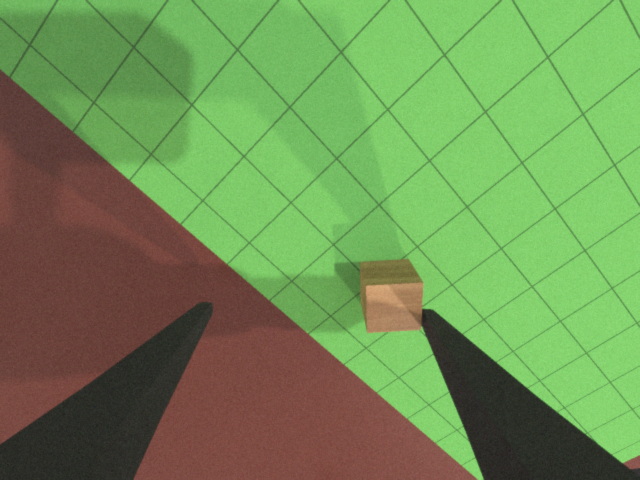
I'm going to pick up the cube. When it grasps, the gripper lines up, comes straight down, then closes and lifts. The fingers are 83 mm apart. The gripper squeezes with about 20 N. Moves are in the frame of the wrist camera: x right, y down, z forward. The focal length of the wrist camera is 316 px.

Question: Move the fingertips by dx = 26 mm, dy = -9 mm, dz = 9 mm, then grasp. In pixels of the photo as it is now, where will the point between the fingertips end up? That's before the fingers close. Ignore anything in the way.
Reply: [377, 284]

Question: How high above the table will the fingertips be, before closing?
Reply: 3 mm

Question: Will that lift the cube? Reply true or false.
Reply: true

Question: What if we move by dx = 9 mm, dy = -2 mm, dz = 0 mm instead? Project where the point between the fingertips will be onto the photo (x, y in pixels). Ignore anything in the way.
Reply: [339, 304]

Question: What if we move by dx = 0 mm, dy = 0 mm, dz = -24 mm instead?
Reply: [315, 326]

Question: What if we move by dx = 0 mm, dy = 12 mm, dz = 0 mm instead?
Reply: [316, 341]
